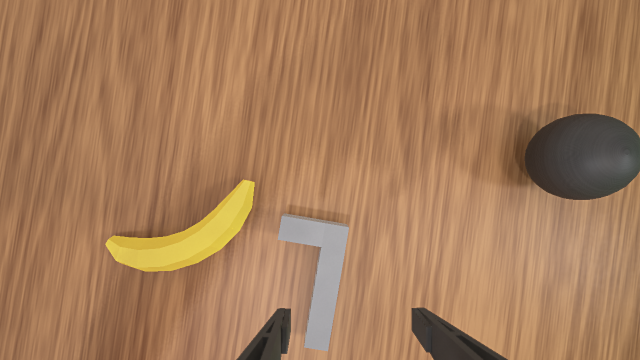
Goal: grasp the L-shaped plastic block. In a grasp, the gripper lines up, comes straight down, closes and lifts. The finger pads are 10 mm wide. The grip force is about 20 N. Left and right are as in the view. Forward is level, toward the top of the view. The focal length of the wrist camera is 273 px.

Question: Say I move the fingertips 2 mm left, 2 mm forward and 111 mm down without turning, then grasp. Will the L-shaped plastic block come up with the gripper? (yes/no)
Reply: yes

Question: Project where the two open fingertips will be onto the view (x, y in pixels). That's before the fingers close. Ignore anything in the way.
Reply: (300, 251) and (362, 251)

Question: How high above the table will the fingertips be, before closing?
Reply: 10 mm
